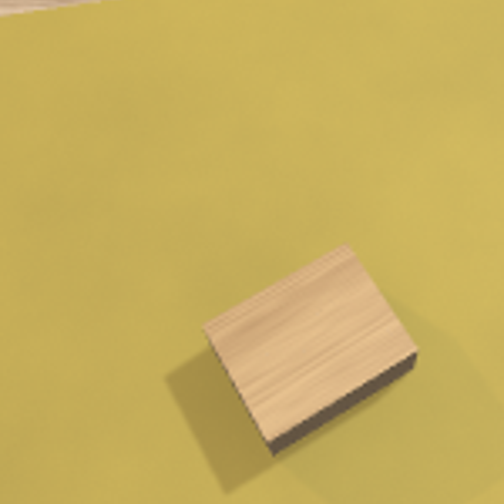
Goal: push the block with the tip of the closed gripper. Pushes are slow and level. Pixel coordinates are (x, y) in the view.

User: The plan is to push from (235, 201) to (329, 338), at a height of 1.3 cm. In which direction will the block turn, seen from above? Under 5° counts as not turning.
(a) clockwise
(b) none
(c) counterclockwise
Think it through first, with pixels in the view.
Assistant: In the view, it goes mostly down.
The center of mass is at (310, 347). Projected to the push's height, it's at (309, 343).
The push's line passes right of the center of mass.
Pushing down, right of the center of mass, turns it clockwise.
Answer: a
